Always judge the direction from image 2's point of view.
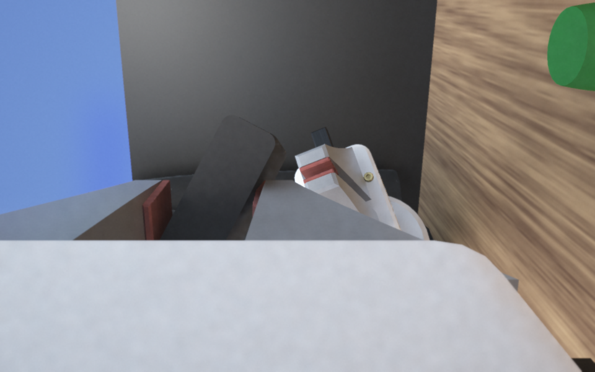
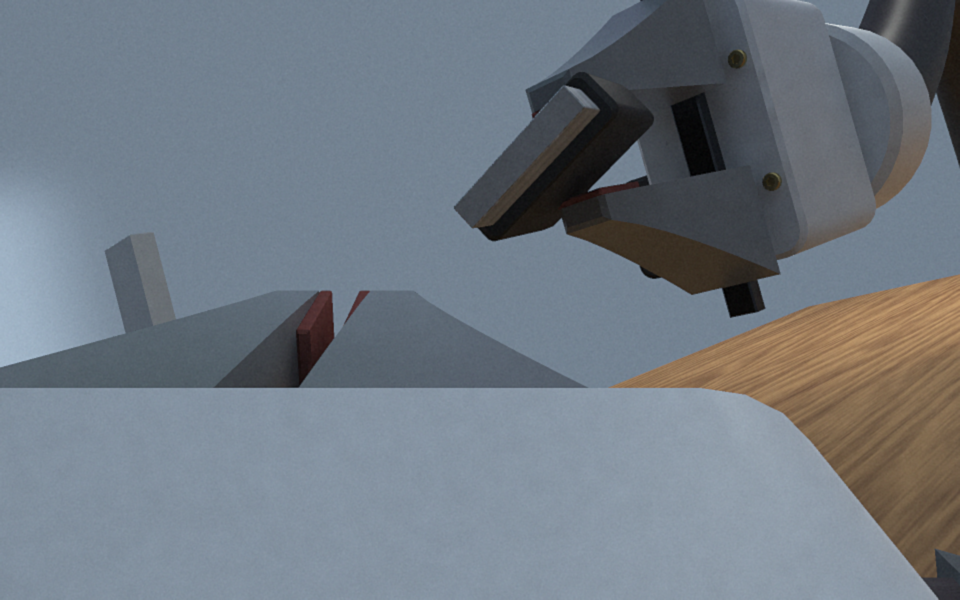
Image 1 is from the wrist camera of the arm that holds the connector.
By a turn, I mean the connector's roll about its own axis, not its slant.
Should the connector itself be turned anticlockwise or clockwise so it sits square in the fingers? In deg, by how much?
Clockwise, 28 degrees

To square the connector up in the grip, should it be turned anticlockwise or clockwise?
Clockwise
